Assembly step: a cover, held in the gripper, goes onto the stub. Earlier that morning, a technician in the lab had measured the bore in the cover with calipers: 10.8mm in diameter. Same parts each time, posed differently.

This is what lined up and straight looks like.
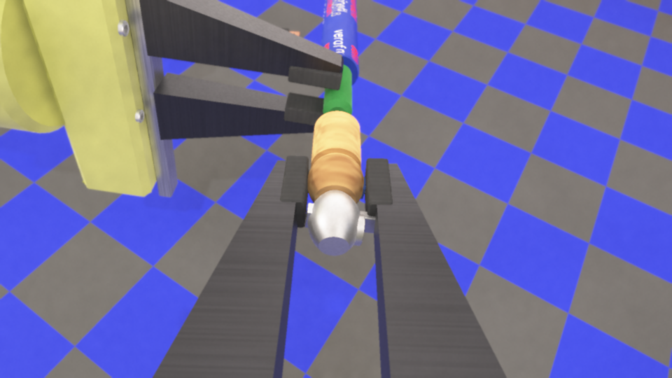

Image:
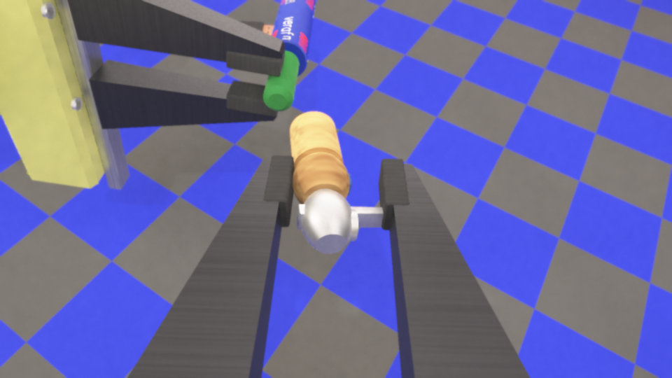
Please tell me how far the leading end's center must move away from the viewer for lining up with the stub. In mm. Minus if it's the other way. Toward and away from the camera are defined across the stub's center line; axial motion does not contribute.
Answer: -4
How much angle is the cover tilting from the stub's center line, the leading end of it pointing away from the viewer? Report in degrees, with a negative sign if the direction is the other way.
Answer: 3
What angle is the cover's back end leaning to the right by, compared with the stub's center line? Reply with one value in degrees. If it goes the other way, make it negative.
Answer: 8
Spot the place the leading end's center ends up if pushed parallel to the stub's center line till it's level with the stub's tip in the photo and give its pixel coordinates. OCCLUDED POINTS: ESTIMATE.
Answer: [313, 116]

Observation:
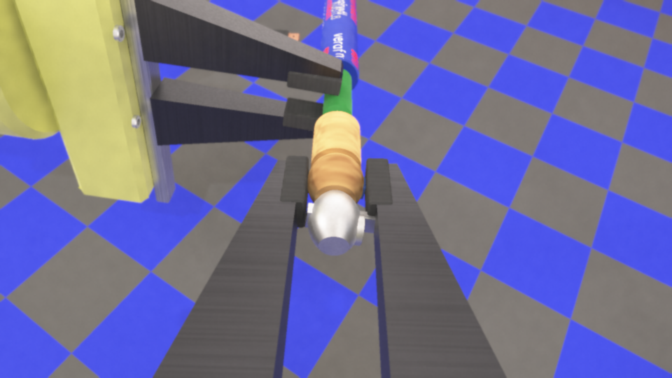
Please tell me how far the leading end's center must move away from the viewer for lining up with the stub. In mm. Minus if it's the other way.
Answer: 0
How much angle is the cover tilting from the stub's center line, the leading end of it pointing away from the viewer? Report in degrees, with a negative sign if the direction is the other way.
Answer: 0
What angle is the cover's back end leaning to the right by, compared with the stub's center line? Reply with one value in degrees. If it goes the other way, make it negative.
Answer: 0
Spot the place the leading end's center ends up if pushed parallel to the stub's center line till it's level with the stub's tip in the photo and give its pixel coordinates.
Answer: [337, 120]
